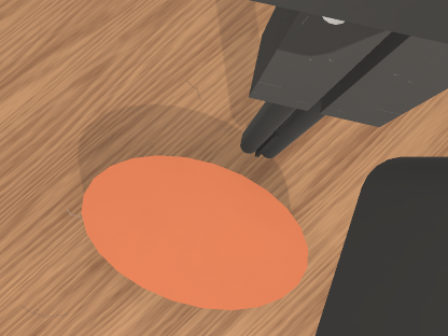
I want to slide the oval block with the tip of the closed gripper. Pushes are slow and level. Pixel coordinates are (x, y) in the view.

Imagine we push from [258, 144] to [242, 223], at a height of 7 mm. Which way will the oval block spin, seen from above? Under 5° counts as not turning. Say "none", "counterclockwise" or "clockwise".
clockwise
